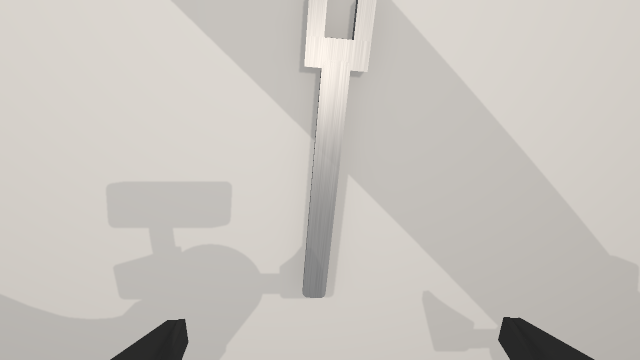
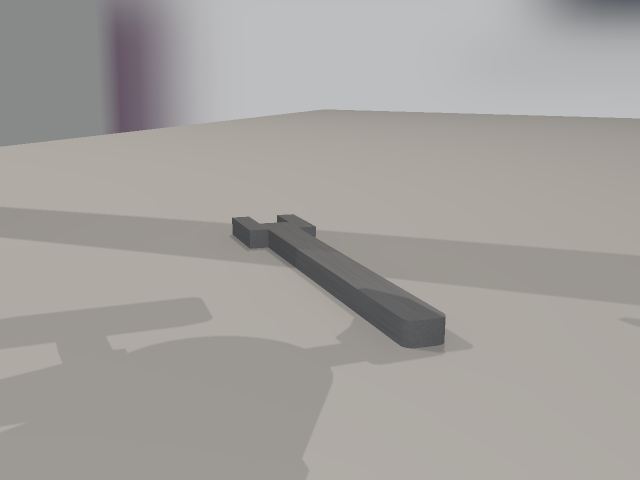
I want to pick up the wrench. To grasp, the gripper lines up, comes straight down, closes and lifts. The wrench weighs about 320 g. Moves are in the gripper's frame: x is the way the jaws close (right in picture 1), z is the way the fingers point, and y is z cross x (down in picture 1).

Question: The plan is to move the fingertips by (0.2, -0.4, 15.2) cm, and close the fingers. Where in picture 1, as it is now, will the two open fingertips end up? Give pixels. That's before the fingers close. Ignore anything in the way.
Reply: (262, 145) and (391, 146)

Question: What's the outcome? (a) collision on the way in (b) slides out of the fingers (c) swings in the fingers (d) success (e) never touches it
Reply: e
